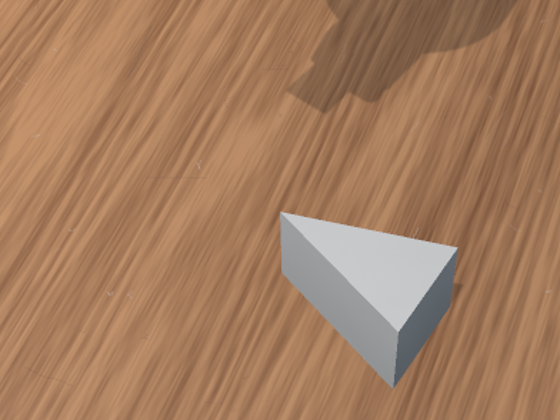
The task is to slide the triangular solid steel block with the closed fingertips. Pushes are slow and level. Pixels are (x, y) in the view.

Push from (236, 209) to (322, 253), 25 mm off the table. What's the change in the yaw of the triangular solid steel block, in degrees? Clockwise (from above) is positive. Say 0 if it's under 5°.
0
